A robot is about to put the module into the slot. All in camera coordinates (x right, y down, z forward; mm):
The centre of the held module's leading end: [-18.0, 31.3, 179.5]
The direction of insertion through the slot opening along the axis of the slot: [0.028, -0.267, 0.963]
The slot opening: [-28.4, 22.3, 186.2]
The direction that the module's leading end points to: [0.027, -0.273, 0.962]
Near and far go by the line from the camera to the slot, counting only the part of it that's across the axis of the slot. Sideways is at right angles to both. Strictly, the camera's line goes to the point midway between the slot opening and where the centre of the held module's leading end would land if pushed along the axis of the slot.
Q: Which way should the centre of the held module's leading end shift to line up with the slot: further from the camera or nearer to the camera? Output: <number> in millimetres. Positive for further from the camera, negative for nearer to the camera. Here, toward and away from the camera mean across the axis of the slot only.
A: -3
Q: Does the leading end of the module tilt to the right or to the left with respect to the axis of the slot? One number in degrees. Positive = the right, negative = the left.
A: 0
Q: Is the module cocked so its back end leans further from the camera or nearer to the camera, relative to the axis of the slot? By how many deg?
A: 0°
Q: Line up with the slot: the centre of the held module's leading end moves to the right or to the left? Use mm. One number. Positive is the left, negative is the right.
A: 12
